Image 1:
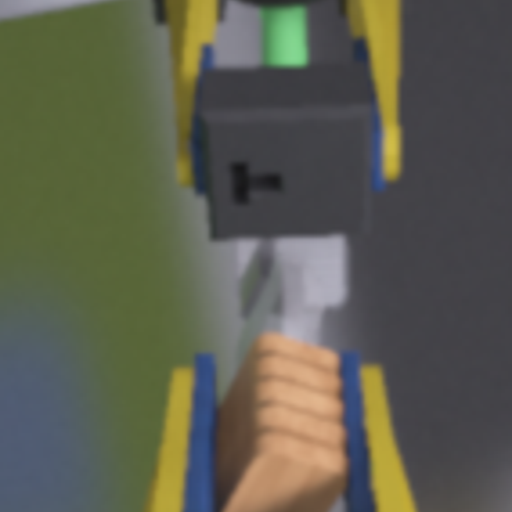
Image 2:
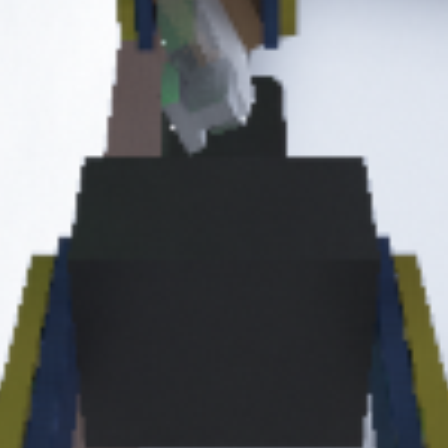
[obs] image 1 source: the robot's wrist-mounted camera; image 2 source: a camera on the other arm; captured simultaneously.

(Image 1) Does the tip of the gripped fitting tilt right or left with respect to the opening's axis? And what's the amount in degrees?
0 degrees
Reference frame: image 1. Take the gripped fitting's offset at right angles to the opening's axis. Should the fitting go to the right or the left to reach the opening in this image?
The left
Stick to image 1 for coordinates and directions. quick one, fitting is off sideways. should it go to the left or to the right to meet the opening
to the left
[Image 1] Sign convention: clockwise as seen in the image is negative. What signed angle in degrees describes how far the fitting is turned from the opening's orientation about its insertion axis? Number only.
-25
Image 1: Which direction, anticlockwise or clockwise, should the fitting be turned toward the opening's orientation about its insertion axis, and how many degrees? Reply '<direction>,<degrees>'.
anticlockwise,25
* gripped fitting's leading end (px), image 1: (274, 265)
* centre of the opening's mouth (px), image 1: (255, 185)
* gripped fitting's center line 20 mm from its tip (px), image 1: (275, 352)
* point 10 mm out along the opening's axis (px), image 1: (255, 217)
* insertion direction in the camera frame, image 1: [-0.01, -0.63, 0.77]
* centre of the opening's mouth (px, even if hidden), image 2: (172, 239)
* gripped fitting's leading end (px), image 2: (203, 119)
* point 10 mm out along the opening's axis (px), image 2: (175, 183)
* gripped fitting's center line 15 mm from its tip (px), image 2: (205, 55)
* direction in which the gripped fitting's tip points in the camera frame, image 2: [0.00, 0.62, -0.79]
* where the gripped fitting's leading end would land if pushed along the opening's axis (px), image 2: (200, 238)
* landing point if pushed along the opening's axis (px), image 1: (273, 185)
